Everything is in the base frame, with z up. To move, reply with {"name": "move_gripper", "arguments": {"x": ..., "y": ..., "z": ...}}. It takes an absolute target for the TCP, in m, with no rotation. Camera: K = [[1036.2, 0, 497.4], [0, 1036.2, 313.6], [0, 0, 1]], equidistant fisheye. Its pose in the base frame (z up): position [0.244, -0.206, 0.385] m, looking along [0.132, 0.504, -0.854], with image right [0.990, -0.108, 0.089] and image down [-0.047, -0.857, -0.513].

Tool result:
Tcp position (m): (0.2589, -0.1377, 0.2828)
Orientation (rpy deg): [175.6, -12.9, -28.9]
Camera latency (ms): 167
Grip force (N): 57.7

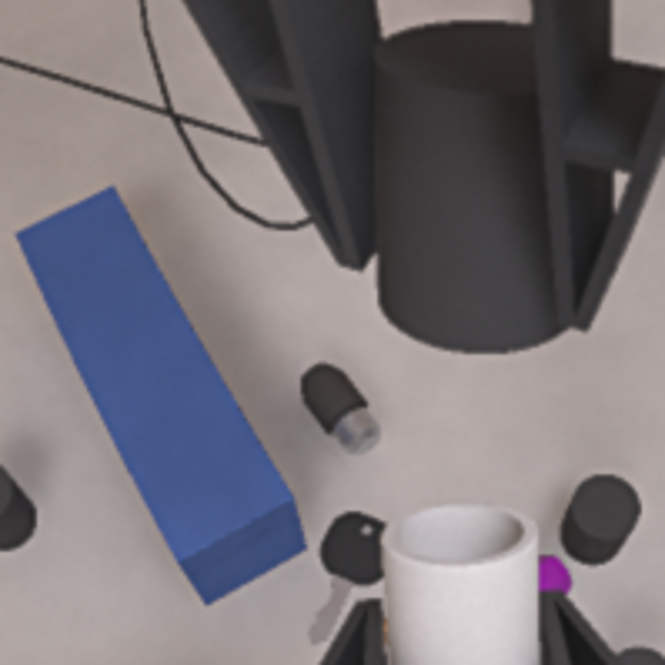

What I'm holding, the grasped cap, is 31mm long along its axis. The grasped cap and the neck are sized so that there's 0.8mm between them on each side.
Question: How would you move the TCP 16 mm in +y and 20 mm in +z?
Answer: {"name": "move_gripper", "arguments": {"x": 0.2589, "y": -0.1217, "z": 0.3028}}
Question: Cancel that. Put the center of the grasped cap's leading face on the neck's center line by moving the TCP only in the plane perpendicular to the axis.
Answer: {"name": "move_gripper", "arguments": {"x": 0.2549, "y": -0.1427, "z": 0.2879}}
